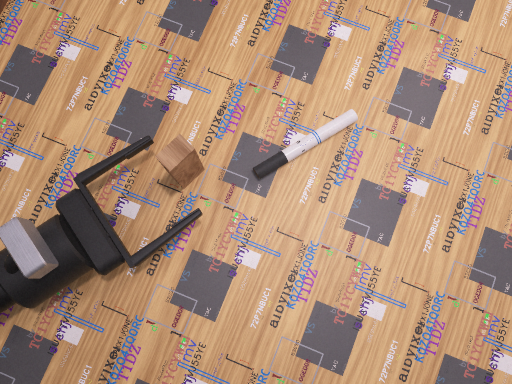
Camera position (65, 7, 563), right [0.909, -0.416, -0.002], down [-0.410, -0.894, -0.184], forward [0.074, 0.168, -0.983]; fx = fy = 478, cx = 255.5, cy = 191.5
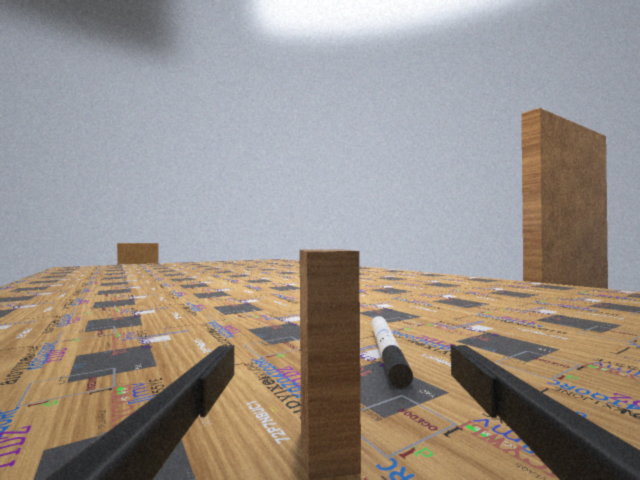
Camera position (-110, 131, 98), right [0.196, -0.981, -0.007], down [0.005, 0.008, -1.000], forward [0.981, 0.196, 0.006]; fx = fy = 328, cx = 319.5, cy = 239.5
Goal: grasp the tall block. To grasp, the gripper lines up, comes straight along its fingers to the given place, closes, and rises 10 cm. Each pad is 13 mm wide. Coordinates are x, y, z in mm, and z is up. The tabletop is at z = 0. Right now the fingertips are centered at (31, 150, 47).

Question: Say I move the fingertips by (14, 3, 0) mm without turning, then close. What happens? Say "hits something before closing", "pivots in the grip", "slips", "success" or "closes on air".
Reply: success
